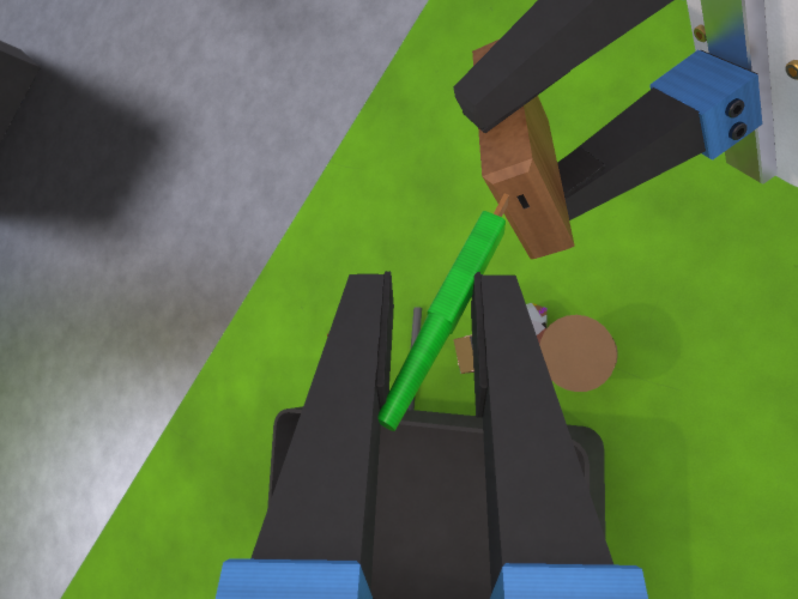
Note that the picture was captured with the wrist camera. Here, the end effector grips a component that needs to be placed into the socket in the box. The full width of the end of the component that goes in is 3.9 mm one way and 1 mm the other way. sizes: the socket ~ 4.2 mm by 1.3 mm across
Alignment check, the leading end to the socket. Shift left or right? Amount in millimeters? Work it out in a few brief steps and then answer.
Leading end at [506, 199], socket at [523, 201]
Gap along the axis ≈ 3.9 mm
Pushed straight in, it lands at [504, 185]
Its miss has a component of 16.4 px left
Scale that way ≈ 4.79 px/mm
Offset = 16.4 / 4.79 = 3.4 mm
Answer: 3.4 mm right
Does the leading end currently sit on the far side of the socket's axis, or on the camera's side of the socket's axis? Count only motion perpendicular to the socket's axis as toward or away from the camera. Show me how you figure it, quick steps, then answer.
Leading end at [506, 199], socket at [523, 201]
Gap along the axis ≈ 3.9 mm
Pushed straight in, it lands at [504, 185]
Its miss has a component of 18.2 px towards the camera
Scale that way ≈ 3.38 px/mm
Offset = 18.2 / 3.38 = 5.4 mm
Answer: camera's side
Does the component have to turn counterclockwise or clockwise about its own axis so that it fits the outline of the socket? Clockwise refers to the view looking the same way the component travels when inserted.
counterclockwise
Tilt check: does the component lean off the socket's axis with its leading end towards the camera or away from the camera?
towards
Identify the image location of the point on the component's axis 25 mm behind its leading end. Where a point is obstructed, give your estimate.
[452, 300]
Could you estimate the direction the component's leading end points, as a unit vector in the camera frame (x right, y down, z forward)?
[0.47, -0.79, 0.40]
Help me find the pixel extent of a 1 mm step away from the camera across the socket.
3.3
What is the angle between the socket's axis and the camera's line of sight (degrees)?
45
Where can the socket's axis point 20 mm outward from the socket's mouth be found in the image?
[533, 275]
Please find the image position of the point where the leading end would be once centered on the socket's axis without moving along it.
[525, 214]
